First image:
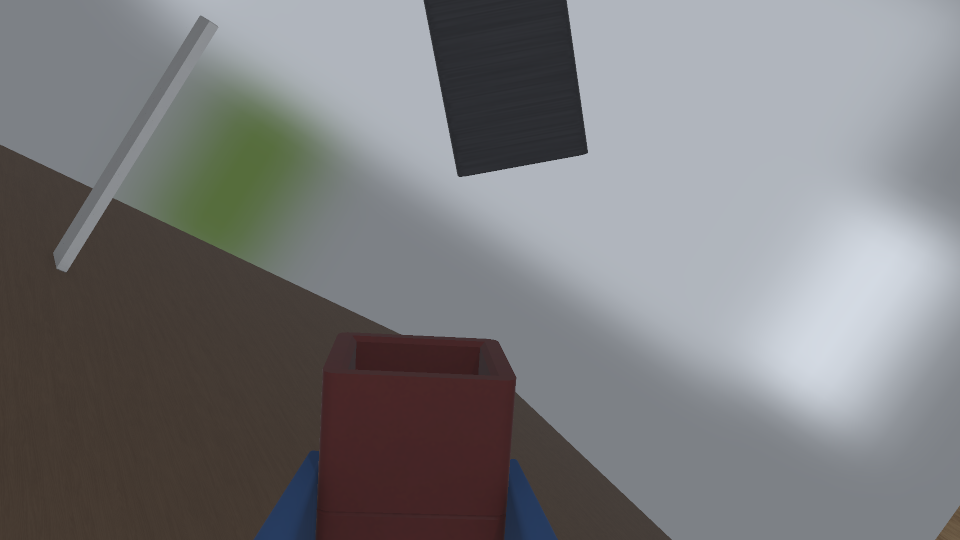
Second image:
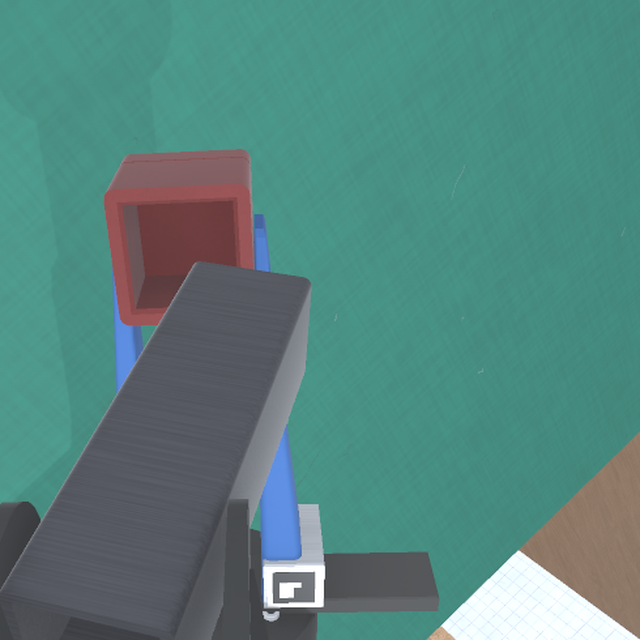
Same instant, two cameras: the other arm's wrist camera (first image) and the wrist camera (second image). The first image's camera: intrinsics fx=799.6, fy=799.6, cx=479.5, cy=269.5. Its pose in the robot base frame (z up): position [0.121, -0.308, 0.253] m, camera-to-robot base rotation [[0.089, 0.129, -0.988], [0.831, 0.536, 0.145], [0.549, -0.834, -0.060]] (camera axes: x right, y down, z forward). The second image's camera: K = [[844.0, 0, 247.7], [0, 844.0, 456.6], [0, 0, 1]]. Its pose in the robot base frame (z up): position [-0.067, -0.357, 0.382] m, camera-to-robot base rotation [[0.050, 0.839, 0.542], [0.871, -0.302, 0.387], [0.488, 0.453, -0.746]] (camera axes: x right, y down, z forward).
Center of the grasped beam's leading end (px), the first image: (519, 154)
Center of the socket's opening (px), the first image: (419, 353)
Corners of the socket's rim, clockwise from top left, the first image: (356, 336), (480, 342), (492, 374), (347, 367)
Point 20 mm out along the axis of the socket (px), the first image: (426, 232)
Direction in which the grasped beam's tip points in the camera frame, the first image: [0.18, 0.93, 0.31]
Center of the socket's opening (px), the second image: (182, 258)
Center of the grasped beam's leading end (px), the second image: (250, 320)
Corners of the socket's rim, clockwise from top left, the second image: (121, 206), (232, 201), (238, 306), (134, 310)
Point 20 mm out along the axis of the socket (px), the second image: (174, 295)
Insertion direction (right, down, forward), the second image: [0.01, -0.54, 0.84]
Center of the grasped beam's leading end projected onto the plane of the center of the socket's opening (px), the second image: (251, 253)
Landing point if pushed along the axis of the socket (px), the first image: (504, 357)
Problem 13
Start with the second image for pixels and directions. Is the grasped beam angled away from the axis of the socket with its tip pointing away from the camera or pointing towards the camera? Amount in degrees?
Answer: 12° towards
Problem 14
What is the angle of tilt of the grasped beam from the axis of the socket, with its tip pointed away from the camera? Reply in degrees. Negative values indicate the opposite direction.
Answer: -12
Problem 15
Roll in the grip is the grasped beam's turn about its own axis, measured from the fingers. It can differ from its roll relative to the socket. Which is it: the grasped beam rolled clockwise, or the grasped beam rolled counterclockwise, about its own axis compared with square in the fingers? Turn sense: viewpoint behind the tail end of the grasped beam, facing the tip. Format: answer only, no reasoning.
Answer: Clockwise
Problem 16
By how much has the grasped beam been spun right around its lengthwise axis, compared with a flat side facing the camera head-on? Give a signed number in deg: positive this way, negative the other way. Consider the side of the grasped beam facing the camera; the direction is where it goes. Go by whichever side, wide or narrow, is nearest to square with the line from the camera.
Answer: -19
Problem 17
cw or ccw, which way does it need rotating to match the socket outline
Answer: ccw
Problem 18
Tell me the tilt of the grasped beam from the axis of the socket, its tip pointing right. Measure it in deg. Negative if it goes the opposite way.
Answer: 13
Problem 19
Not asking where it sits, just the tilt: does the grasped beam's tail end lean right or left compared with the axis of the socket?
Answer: Left
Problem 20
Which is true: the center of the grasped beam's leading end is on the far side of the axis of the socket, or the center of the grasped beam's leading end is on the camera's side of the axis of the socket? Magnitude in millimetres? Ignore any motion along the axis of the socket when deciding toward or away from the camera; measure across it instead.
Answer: 2.8 mm to the camera's side
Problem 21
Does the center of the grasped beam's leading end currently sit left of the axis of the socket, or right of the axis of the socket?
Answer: Right
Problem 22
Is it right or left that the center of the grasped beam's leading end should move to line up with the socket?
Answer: Left
